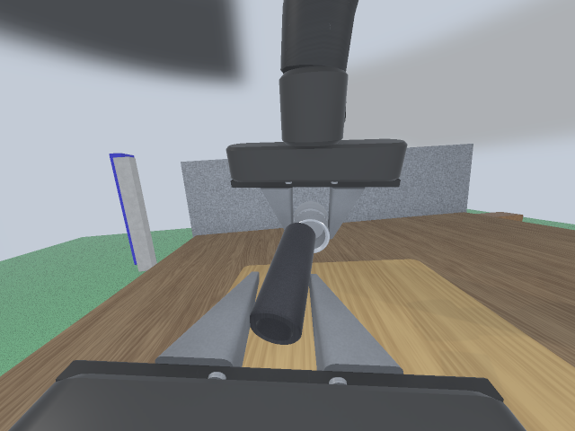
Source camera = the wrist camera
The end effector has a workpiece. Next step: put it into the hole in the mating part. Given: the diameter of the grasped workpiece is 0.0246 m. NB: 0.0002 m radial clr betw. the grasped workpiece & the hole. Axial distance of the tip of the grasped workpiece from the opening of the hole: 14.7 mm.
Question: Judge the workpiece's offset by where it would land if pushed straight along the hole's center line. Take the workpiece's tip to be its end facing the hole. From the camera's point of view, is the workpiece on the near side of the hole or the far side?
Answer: The near side.

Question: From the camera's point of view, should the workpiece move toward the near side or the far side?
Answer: Toward the far side.

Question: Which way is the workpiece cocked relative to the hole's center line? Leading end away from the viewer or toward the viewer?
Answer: toward

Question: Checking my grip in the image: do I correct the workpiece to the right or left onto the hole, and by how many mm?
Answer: Right, 8.5 mm

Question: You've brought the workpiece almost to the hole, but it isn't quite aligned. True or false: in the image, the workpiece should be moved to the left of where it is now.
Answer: False

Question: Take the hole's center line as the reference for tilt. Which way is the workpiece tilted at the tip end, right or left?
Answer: Right

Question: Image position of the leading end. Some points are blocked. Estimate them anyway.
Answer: (299, 236)

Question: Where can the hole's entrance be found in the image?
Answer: (310, 237)

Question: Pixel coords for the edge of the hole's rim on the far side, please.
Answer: (309, 250)

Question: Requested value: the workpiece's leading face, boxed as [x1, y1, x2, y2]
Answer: [283, 222, 315, 249]

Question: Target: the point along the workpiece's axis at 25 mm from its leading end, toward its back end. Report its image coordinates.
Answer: (293, 259)

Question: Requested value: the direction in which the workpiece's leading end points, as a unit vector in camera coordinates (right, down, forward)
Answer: [0.21, -0.49, 0.84]

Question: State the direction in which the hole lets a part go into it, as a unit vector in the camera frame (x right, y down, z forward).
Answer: [0.11, -0.34, 0.93]

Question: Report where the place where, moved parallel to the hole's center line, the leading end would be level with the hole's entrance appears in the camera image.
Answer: (300, 228)
